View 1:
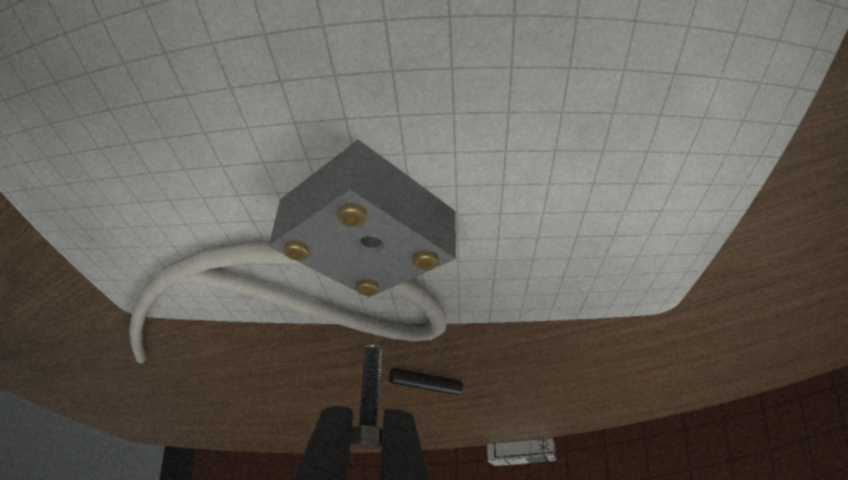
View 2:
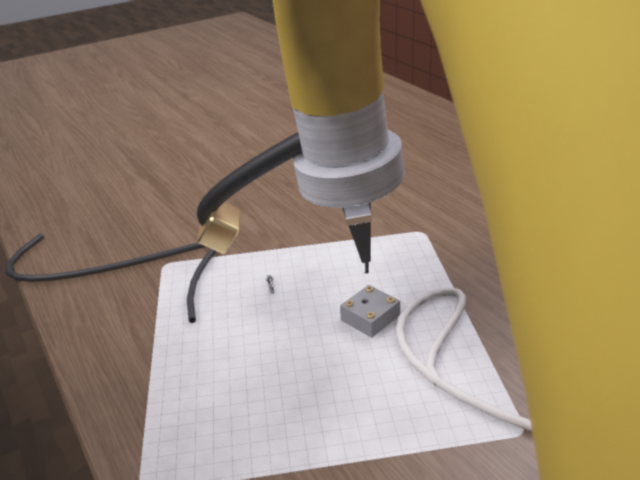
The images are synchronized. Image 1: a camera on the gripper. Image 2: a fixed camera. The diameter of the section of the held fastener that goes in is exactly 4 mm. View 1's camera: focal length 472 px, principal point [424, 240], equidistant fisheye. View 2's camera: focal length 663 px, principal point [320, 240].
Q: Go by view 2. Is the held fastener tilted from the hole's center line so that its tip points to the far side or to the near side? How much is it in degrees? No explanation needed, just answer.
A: 0°

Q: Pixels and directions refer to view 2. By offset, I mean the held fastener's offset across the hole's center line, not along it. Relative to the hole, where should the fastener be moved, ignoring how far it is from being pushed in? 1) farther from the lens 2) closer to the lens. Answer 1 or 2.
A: 2

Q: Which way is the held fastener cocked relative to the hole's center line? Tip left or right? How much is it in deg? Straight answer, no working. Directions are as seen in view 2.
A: 0°
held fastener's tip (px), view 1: [373, 348]
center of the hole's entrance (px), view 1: [370, 244]
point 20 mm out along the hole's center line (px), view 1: [363, 318]
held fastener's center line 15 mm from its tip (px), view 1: [368, 413]
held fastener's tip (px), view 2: [366, 272]
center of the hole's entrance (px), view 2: [365, 301]
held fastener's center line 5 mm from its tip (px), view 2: [366, 267]
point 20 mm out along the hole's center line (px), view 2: [364, 281]
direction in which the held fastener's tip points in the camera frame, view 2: [0.06, 0.83, 0.55]
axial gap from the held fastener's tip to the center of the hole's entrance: 26 mm
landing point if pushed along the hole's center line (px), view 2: [367, 298]
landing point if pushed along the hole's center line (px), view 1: [381, 249]

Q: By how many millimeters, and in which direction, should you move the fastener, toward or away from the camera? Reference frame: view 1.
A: 2 mm toward the camera

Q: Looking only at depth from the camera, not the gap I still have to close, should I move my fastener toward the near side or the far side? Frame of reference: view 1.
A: Toward the near side.
